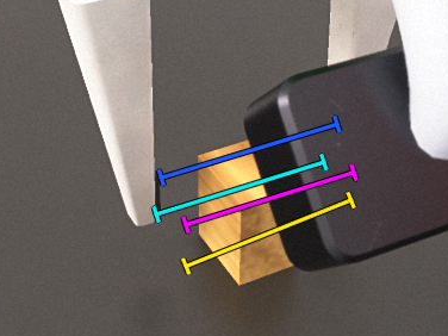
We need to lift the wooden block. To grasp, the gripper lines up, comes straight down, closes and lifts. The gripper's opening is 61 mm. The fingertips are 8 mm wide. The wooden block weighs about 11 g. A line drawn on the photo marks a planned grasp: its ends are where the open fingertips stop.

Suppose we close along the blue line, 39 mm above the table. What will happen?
The fingers miss it, and close on air.
